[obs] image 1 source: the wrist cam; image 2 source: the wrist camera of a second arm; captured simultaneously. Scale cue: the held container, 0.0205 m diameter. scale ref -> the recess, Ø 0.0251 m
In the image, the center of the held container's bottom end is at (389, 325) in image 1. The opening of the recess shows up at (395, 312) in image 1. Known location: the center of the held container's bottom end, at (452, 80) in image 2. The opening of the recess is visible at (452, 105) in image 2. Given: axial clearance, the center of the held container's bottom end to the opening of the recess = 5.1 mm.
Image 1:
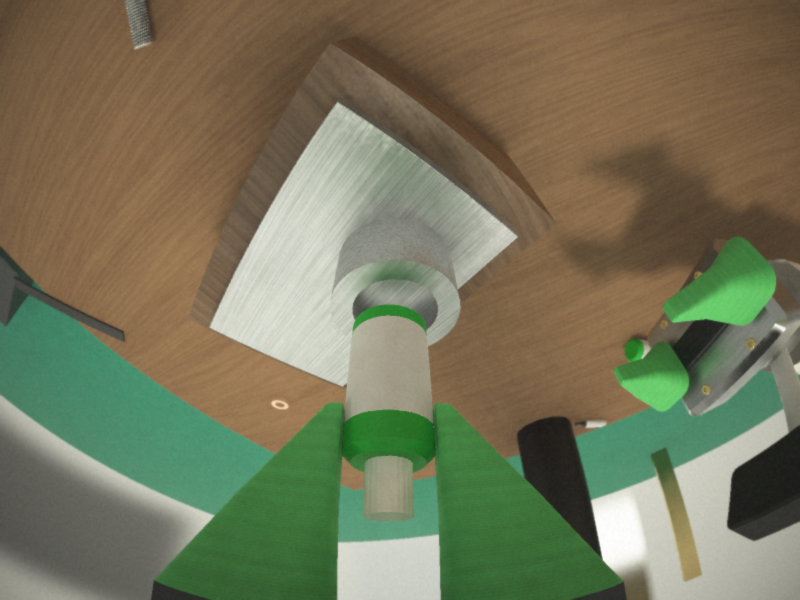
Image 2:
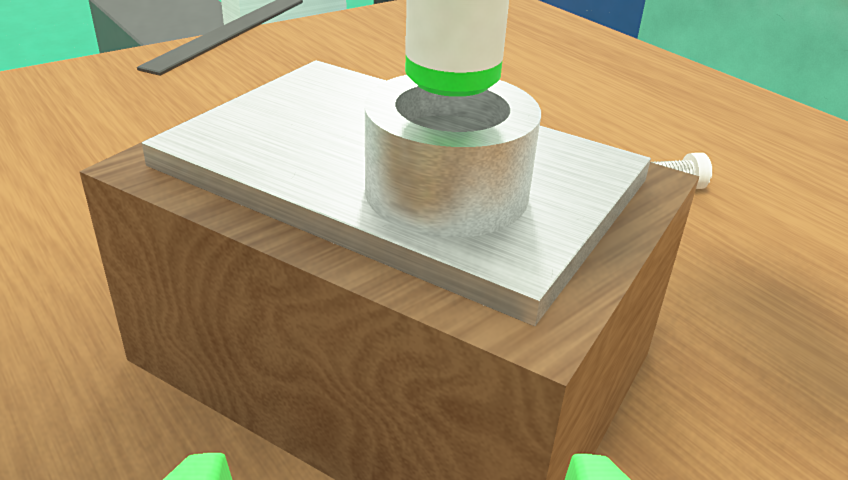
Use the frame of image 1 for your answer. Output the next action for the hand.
It's lined up and straight, so guide it straight in.
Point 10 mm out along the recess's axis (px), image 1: (395, 338)
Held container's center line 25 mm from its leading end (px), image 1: (388, 402)
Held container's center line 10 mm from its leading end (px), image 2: (455, 35)
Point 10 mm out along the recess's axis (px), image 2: (455, 61)
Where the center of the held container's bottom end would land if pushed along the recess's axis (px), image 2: (450, 102)
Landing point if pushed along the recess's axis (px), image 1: (389, 312)
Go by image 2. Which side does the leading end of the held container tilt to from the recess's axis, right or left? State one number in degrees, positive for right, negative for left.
0
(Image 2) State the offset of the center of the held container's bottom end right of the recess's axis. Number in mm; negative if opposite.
-0.4
